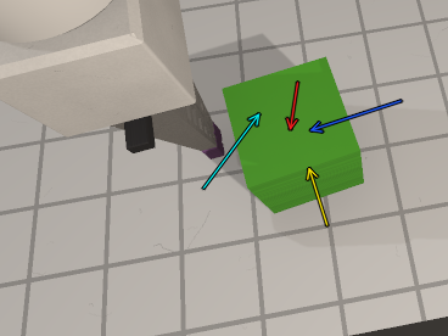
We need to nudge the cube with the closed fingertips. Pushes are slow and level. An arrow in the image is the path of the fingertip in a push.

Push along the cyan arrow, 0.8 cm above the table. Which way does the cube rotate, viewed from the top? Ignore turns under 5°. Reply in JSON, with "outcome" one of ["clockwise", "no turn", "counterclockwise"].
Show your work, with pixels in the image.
The push goes from [203, 188] to [258, 114].
In the image, it goes mostly up.
The center of mass is at [298, 139]. Projected to the push's height, it's at [304, 152].
The push's line passes left of the center of mass.
Pushing up, left of the center of mass, turns it clockwise.
Answer: {"outcome": "clockwise"}
